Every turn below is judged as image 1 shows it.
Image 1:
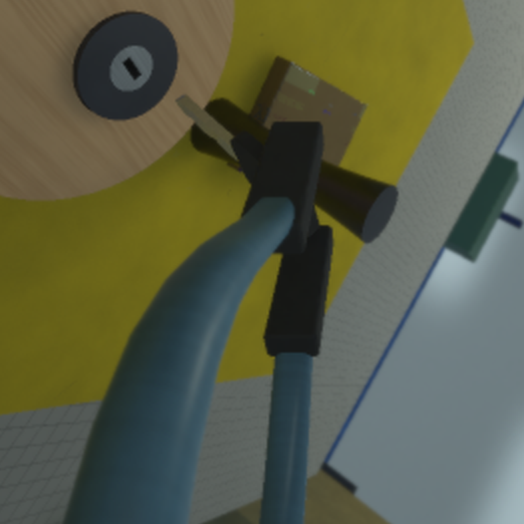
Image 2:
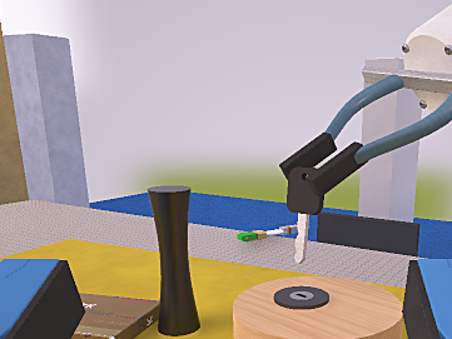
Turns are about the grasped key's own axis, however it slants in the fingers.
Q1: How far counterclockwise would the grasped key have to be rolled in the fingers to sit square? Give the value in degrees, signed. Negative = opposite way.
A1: -15.0
